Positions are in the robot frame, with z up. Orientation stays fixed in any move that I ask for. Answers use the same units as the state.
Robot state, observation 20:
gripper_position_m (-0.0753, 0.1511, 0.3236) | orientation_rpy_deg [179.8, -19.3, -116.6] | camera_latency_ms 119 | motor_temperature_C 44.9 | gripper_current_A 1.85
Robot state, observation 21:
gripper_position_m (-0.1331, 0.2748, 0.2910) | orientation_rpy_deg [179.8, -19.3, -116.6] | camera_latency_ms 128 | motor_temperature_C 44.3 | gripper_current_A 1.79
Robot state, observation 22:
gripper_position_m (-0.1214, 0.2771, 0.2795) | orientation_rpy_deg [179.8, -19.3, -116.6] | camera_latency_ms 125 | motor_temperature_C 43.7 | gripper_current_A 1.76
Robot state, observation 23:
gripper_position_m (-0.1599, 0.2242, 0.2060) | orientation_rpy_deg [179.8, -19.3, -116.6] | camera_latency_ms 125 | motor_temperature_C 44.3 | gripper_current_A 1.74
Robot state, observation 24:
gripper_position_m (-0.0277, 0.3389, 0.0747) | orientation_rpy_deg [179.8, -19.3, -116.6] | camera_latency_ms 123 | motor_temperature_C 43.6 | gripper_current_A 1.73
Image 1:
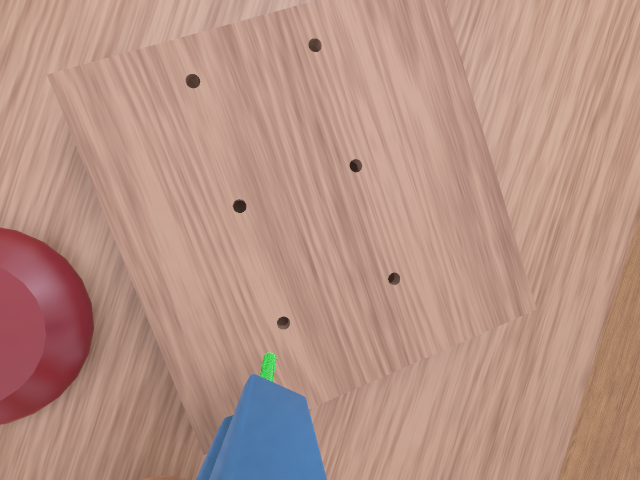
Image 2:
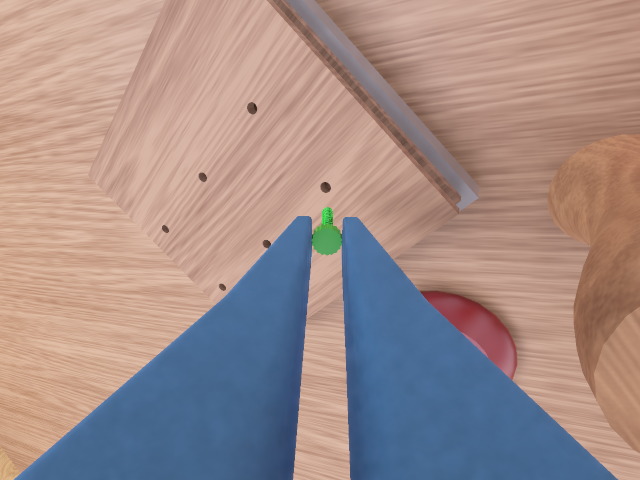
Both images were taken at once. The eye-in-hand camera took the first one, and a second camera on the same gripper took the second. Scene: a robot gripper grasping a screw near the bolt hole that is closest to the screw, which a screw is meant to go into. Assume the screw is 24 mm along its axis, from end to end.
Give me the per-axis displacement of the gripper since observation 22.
(0.0937, 0.0618, -0.2048)
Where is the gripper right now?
(-0.0277, 0.3389, 0.0747)
